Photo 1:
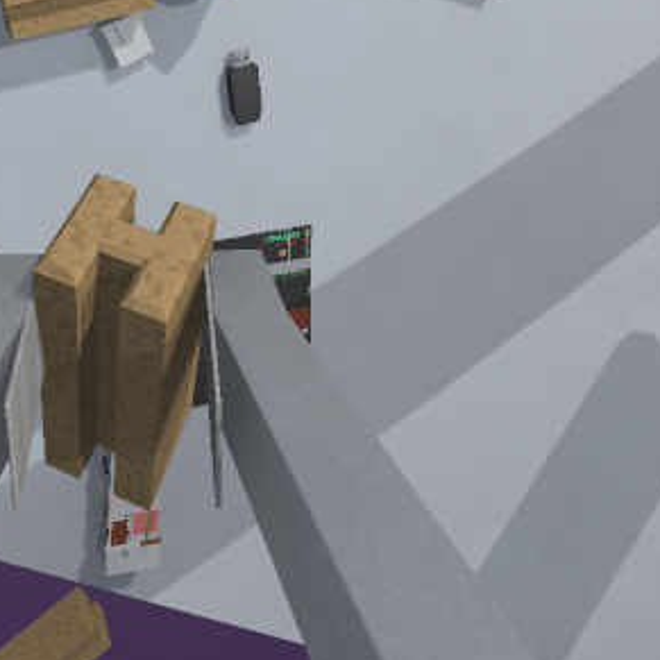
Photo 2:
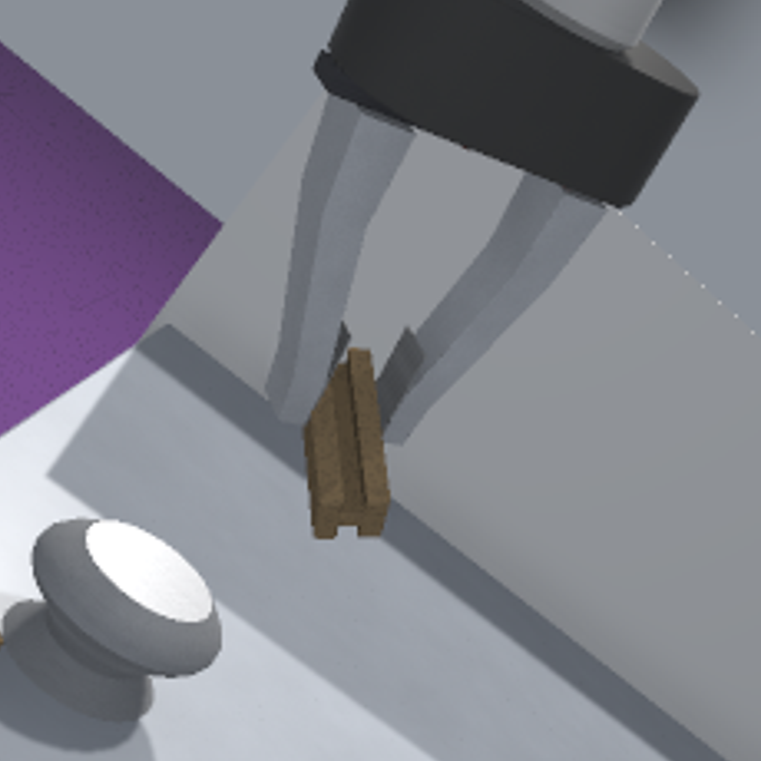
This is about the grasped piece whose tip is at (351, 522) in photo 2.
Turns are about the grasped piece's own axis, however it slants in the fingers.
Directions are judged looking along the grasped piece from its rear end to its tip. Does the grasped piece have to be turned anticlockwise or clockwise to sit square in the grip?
Anticlockwise

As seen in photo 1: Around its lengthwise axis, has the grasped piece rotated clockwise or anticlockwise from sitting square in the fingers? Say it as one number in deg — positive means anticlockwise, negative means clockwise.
-23
